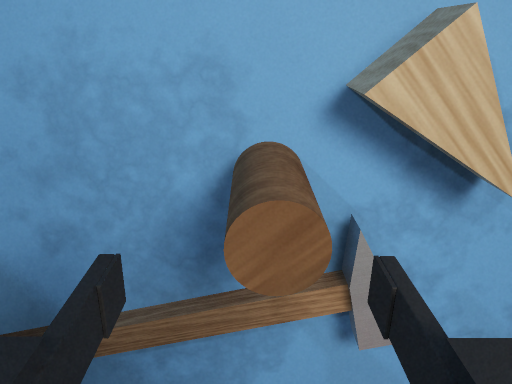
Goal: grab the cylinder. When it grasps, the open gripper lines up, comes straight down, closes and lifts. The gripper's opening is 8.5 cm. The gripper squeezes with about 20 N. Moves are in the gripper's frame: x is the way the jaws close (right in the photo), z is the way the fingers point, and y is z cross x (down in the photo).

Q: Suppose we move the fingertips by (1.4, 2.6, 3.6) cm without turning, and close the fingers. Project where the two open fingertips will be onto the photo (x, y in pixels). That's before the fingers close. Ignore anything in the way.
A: (183, 281) and (371, 282)

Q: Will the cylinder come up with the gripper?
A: No.
